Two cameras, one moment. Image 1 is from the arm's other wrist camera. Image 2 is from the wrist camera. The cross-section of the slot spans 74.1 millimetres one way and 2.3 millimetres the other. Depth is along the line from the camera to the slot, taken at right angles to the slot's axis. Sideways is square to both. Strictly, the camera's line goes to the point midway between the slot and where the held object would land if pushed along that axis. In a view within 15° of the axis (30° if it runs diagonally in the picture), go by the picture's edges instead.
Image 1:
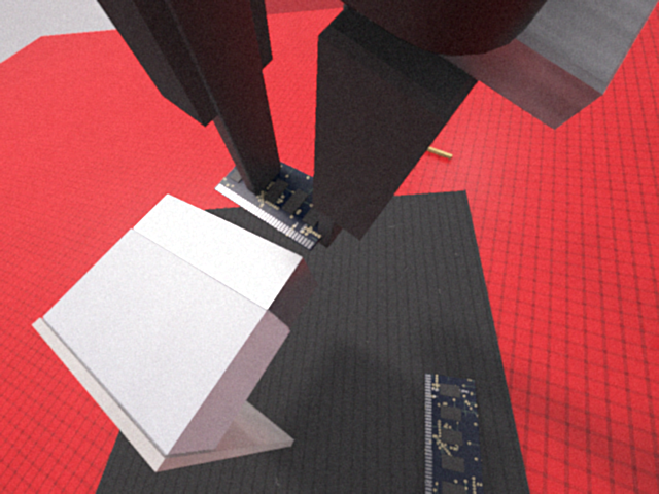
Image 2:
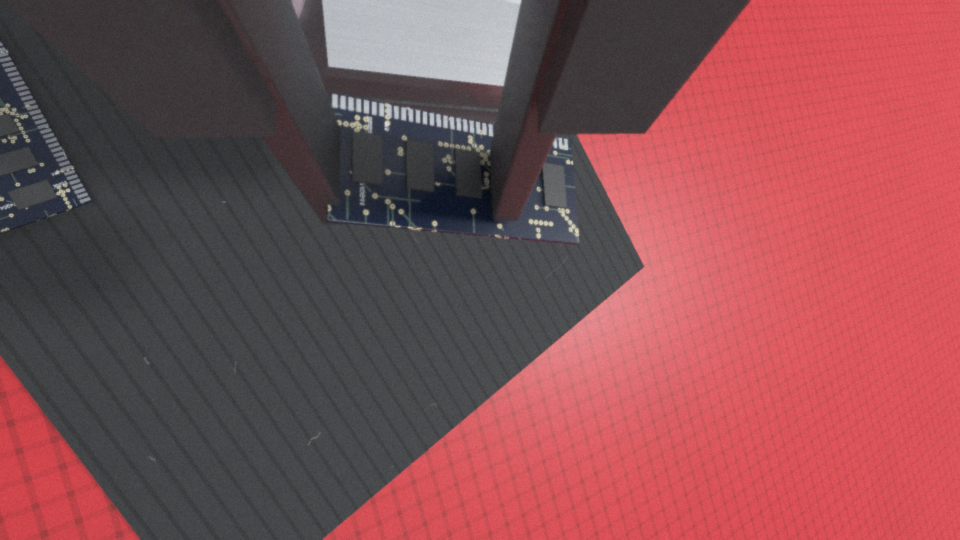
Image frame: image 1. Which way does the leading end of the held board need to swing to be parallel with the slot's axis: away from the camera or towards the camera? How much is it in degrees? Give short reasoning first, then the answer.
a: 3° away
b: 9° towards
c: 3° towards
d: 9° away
Leading end at [257, 216]
30 mm back along its center line: [293, 174]
If it were straight, that would be at [290, 176]
The difference has a component of 4.2 px towards the camera
At about 0.87 px/mm, that's 4.2 / 0.87 = 4.8 mm
Its rear end leans asin(4.8 / 30) = 9° that way, so its leading end points away from the camera
Answer: b
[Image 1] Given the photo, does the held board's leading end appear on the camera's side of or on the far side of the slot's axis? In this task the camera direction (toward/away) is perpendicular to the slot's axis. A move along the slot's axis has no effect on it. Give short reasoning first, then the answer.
Image 1: leading end at [257, 216], slot at [249, 244]
Image 2: leading end at [461, 119], slot at [453, 106]
Let g be the gap along the axis, d the offset away from image 1's camera, and s the offset to the right in image 1
s ≈ -5.8 mm
In image 1 it looks 13.5 mm out along the axis: 0.98 g - 0.21 d = 13.5
In image 2 it looks 3.6 mm out along the axis: 0.94 g + 0.33 d + 0.08 s = 3.6
Solving: g = 10.2 mm, d = -16.7 mm
Answer: camera's side
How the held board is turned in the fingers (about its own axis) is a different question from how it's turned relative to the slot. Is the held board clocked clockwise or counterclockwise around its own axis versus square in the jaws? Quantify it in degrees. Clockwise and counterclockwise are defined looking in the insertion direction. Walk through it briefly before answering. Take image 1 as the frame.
Across its leading end, its midline runs from [216, 190] to [307, 249]
Square in the fingers, that would run from [204, 177] to [312, 257]
So it's rolled about 22° clockwise
Answer: clockwise, 22°
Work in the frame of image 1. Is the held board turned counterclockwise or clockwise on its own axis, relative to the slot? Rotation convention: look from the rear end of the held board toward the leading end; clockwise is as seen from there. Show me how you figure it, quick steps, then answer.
Across its leading end, its midline runs from [216, 190] to [307, 249]
Matched to the slot, that would run from [217, 191] to [307, 248]
So it's rolled about 2° counterclockwise
Answer: counterclockwise
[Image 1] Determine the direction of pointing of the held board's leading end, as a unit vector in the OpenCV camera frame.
[-0.59, 0.78, -0.21]
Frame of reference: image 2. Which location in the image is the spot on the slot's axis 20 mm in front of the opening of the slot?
[460, 169]
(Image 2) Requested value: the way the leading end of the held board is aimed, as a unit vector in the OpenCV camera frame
[-0.04, -0.98, 0.21]
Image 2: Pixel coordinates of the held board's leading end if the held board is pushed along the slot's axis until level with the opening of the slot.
[457, 84]
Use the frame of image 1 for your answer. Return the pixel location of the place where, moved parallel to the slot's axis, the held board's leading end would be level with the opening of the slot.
[245, 231]
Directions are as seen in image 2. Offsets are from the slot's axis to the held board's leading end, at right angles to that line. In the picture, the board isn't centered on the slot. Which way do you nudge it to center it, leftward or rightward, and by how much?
Leftward, 1.9 mm
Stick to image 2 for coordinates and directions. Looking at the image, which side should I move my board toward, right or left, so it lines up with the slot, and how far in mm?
Left, 1.9 mm
